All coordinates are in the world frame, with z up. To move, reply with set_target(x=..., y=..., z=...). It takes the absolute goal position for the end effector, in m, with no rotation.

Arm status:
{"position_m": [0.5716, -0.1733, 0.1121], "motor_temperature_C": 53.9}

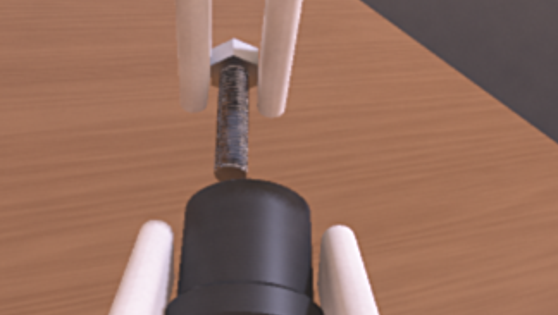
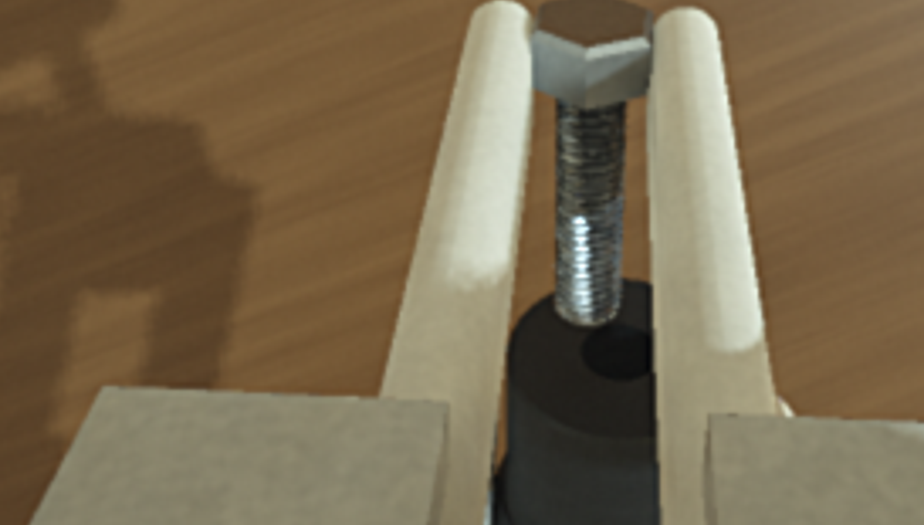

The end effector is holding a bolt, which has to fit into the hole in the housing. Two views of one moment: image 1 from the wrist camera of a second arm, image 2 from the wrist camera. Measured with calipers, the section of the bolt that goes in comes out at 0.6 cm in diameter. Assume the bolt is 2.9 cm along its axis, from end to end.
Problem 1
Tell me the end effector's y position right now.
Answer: -0.1733
